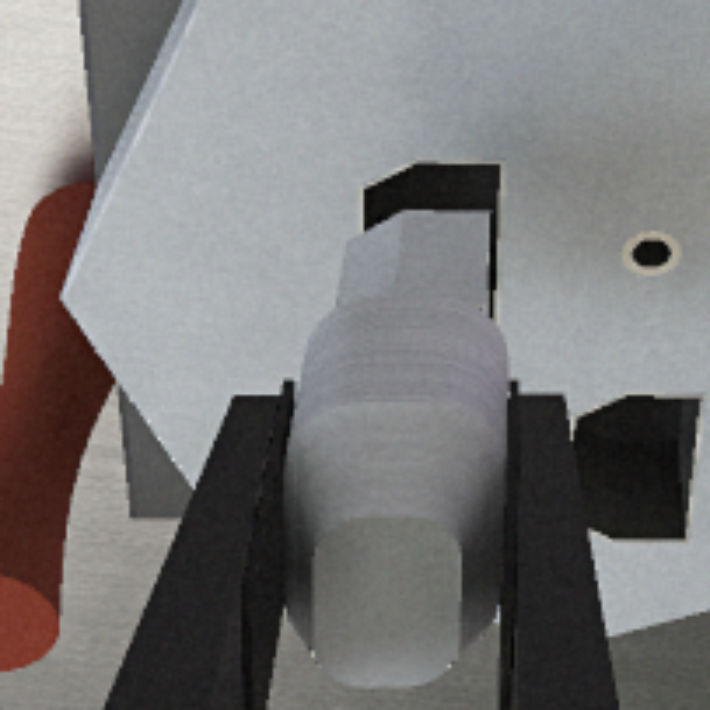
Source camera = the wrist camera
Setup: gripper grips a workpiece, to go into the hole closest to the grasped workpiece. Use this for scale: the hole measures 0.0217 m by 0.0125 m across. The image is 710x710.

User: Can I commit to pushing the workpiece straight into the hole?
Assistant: No. Swing the workpiece's rear end 9° away from the camera, pivoting on its leading end. Shift the workpiece 0.07 cm right and 0.57 cm away from the camera. Then push it straight in.
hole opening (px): (430, 250)
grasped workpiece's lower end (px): (416, 313)
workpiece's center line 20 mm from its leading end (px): (398, 490)
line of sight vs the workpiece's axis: 39°
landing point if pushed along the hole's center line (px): (427, 205)
